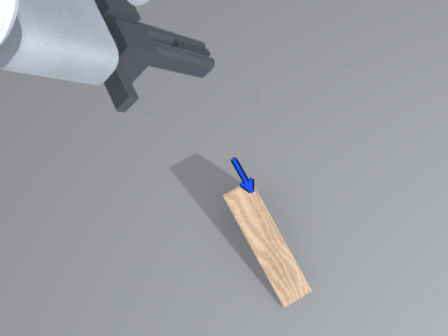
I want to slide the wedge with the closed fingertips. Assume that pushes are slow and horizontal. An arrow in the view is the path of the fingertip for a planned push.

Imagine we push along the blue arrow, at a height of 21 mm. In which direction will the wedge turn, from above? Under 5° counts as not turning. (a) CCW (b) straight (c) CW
b
